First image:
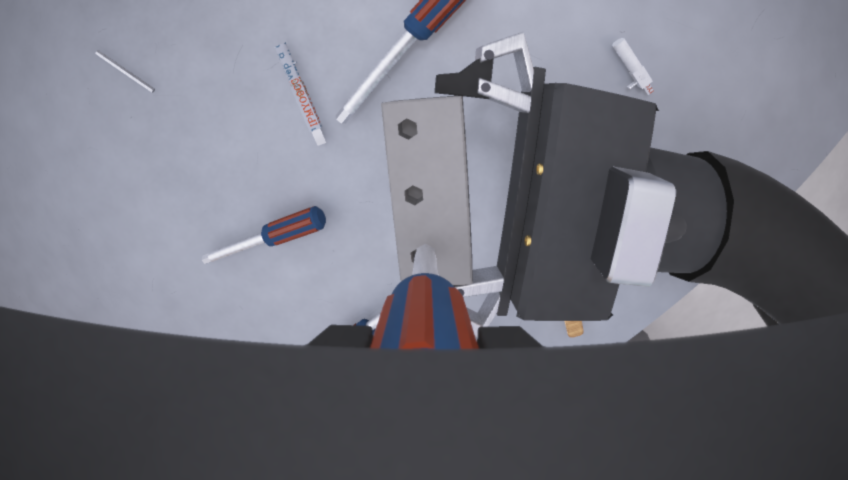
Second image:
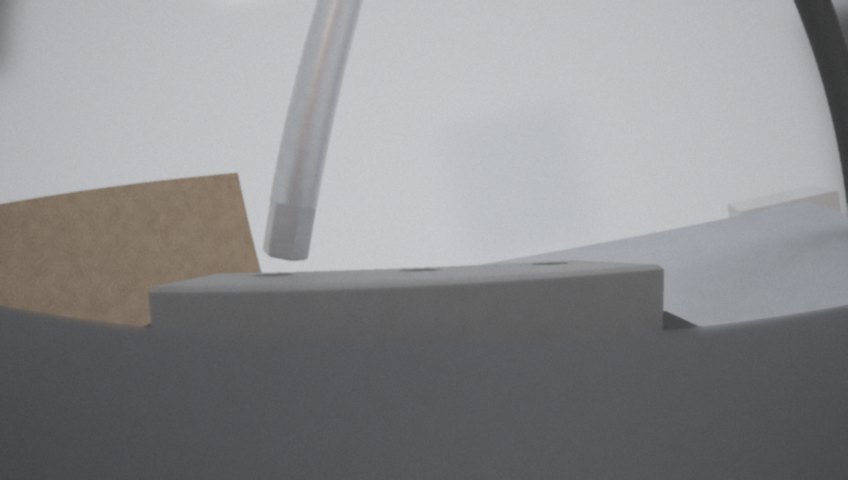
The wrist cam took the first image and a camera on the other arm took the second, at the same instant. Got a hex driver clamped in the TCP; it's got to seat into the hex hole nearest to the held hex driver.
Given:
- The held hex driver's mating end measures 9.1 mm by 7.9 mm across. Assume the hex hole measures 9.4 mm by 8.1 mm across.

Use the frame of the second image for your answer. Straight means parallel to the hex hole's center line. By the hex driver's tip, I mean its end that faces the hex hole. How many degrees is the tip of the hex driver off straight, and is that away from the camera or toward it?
9°, away from the camera
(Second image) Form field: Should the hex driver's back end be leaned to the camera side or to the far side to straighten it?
The back end should be leaned 9° to the far side.
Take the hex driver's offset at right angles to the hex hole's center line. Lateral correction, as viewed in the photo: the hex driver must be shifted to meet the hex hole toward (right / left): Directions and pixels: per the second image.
Left
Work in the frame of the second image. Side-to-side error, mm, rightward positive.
2.6 mm
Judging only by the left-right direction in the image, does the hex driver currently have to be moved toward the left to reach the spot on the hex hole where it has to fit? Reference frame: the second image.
Yes
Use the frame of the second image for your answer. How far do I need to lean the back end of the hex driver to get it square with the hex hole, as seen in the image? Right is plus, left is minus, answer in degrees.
-10°
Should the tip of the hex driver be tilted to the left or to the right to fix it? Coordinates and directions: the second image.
The tip should be tilted to the right.
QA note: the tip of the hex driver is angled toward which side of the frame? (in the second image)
Left
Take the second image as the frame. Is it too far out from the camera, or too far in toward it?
Too far in toward the camera, 3.9 mm.
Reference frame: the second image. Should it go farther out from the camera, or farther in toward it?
Farther out from the camera, 3.9 mm.
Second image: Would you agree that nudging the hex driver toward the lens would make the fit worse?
Yes
